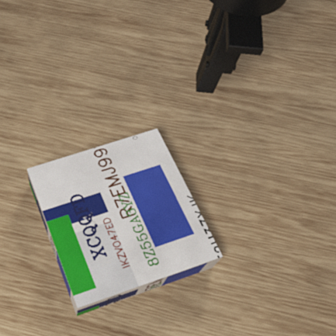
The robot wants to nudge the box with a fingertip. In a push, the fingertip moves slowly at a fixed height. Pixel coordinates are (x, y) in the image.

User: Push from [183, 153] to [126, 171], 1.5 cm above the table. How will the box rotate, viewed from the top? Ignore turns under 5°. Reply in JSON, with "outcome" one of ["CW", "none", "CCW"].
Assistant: {"outcome": "CCW"}
